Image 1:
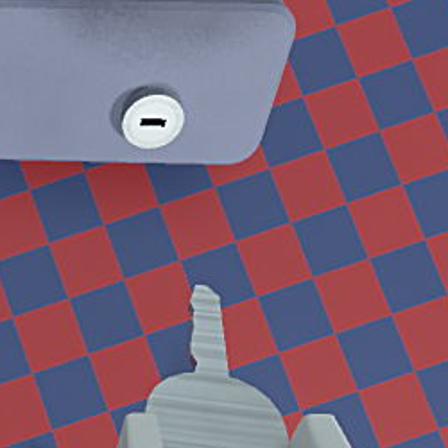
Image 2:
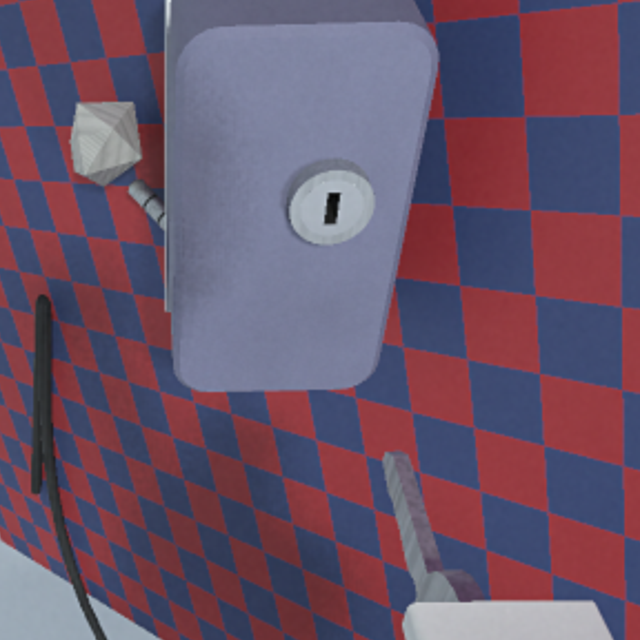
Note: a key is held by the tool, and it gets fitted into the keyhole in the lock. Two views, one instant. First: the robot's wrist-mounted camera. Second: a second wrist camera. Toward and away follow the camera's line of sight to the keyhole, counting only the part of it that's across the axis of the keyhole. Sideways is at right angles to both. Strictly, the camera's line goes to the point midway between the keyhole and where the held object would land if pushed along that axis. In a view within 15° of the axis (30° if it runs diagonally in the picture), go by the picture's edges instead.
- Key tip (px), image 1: (199, 288)
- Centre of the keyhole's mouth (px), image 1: (153, 122)
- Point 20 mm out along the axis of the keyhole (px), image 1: (162, 158)
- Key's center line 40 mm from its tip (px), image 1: (214, 437)
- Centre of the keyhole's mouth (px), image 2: (332, 208)
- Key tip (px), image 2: (391, 455)
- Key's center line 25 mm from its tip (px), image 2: (429, 583)
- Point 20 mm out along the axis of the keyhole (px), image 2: (345, 260)
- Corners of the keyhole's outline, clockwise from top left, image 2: (327, 192), (340, 192), (336, 224), (323, 224)
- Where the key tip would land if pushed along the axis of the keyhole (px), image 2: (327, 209)
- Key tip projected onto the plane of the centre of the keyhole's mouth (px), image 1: (153, 119)

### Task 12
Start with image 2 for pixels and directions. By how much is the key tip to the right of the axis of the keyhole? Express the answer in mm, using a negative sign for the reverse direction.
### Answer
-0.9

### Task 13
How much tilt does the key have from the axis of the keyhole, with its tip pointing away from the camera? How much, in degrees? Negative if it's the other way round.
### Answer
-6.5

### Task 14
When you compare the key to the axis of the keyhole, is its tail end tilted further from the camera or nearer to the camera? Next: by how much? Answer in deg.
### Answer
Further, 6.5°

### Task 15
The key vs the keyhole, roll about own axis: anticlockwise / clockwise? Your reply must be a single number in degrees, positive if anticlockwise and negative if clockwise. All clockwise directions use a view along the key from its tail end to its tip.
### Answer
-0.6

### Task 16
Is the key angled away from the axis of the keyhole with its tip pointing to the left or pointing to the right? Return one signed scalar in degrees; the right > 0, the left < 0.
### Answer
-1.4
